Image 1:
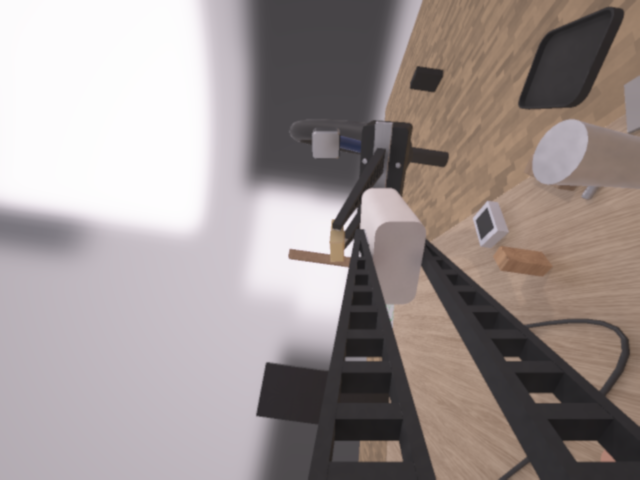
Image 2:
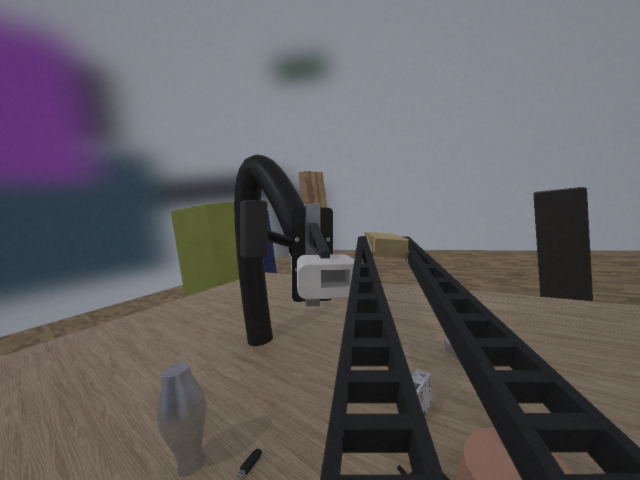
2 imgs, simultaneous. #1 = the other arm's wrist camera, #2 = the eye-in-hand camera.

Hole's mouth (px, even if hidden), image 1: (375, 224)
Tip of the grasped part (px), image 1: (336, 252)
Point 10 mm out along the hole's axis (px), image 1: (373, 218)
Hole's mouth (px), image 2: (335, 278)
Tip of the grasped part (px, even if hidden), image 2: (377, 240)
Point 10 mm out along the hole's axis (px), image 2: (338, 282)
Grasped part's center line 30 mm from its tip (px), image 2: (390, 247)
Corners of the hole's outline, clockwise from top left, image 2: (321, 270), (350, 269), (350, 287), (320, 287)
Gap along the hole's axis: 7 mm
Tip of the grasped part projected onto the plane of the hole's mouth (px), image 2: (374, 239)
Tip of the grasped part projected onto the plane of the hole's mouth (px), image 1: (337, 258)
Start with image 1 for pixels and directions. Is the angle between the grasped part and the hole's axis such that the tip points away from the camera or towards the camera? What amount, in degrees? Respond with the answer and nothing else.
Away, 6°
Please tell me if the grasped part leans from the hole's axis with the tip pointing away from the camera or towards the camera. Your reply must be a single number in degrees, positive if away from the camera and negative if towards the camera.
6
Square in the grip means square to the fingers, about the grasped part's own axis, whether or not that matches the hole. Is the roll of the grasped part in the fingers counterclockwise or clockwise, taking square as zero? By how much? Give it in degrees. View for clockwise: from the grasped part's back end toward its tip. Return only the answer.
Clockwise, 4°
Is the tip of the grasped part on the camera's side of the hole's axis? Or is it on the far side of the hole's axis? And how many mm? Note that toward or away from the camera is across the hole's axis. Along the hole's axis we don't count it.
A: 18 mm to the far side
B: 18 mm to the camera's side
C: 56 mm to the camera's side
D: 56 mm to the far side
A
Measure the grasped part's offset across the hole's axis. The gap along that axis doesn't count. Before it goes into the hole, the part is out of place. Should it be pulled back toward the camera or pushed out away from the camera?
Pulled back
